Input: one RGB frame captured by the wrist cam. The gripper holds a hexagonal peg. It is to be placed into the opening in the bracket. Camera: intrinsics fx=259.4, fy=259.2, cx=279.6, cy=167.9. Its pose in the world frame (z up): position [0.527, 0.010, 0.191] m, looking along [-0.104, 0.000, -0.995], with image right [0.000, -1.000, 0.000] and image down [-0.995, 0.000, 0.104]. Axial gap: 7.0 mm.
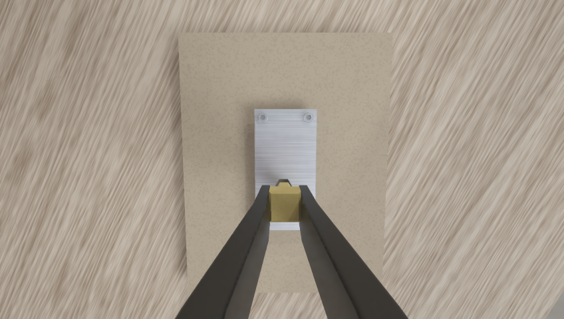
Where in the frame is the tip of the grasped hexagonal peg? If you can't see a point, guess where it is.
(284, 189)

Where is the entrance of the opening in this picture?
(283, 186)

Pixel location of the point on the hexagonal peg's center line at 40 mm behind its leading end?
(284, 204)

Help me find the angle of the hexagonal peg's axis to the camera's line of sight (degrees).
11 deg

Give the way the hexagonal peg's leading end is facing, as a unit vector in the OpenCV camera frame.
[0.01, -0.10, 0.99]

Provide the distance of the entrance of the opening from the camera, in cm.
16.7 cm

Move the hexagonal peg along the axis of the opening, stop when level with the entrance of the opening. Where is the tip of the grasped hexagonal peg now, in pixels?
(283, 187)

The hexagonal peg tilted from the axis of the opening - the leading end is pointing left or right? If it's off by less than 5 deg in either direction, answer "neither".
neither

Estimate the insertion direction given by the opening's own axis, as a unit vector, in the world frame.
[0.00, 0.00, -1.00]

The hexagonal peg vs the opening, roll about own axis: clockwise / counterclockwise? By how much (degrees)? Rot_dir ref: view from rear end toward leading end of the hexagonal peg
0 deg

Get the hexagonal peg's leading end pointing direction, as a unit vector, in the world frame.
[0.00, -0.01, -1.00]

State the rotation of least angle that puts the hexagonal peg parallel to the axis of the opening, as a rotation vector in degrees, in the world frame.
[0, 0, 0]

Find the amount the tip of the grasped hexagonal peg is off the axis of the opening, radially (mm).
0 mm

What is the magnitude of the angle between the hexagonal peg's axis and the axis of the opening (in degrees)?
0 deg
